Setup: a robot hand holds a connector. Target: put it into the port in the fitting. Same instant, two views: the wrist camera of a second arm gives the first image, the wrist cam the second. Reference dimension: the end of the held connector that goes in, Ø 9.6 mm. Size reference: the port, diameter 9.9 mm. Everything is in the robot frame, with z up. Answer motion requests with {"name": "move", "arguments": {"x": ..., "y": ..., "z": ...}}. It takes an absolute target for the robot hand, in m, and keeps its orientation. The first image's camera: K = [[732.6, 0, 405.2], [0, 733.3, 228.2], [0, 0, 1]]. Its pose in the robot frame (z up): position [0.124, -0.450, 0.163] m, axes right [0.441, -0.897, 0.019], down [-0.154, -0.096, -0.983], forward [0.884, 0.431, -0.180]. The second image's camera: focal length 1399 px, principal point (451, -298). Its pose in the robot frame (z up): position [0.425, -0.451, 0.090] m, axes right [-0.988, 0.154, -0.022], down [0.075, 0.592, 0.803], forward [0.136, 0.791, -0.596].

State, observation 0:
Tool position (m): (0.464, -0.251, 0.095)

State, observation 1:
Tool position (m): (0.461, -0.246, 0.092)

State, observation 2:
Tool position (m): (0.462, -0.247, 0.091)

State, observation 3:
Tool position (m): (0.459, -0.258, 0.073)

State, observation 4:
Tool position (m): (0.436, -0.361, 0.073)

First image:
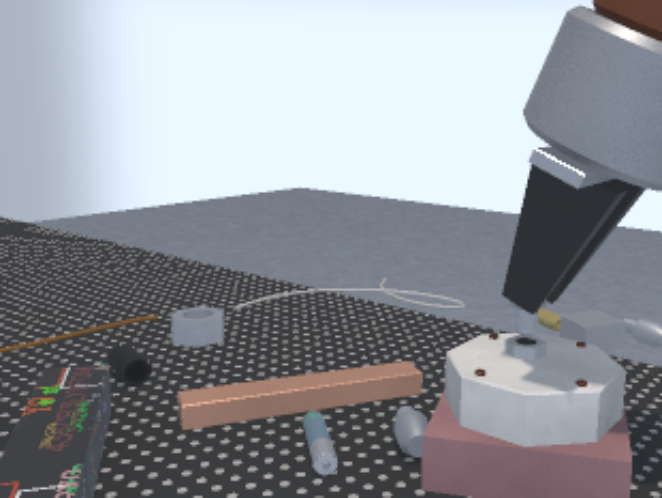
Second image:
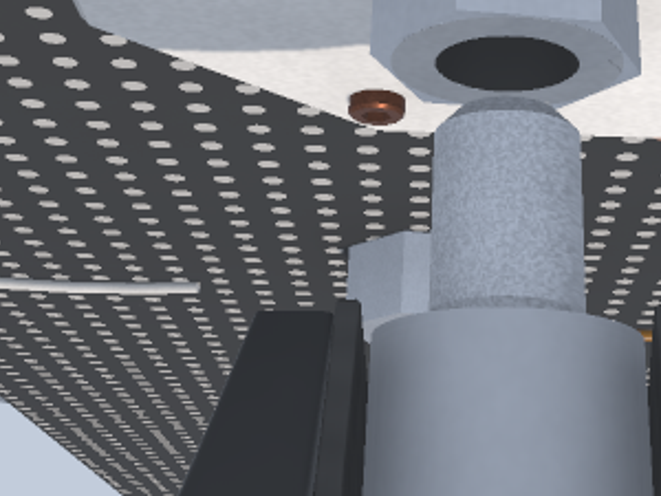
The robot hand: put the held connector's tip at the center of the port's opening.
{"name": "move", "arguments": {"x": 0.436, "y": -0.361, "z": 0.070}}
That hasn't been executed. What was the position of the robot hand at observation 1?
(0.461, -0.246, 0.092)
